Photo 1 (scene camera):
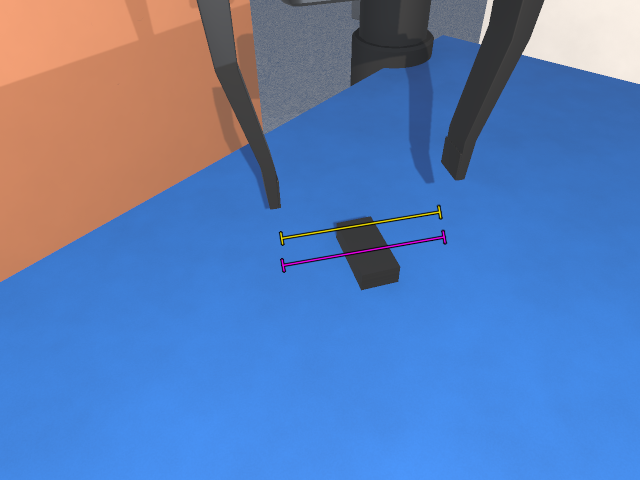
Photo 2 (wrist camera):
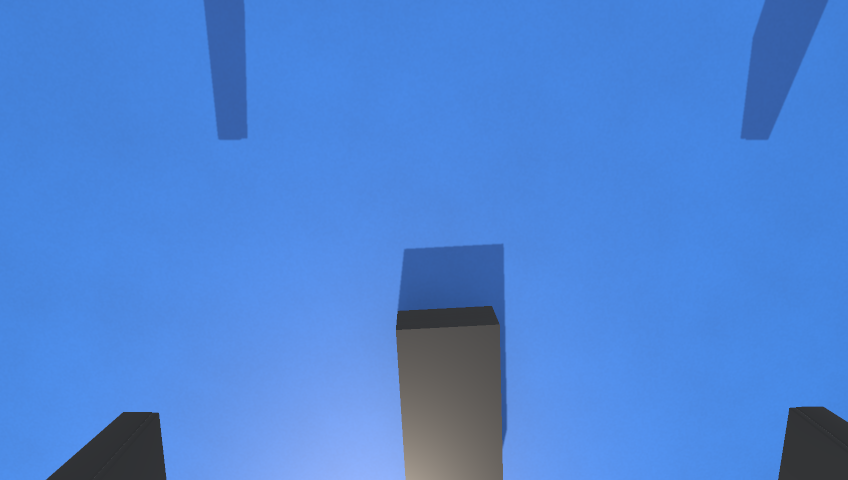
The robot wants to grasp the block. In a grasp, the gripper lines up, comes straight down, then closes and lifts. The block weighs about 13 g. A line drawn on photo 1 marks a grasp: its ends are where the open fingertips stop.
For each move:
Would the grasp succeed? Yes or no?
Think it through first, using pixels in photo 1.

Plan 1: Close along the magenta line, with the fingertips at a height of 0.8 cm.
Open fingertips: [283, 265] and [444, 237]
Way in: clear.
The fingers overlap it by 0.4 cm from their tips.
Width at the pads: 2.3 cm
Once gripped, the pads press on it head-on.
Weight: about 13 g
Center of mass: [366, 251], 0.2 cm horizontally from the middle of where it's gripped
The pads can hold that.
Answer: Yes
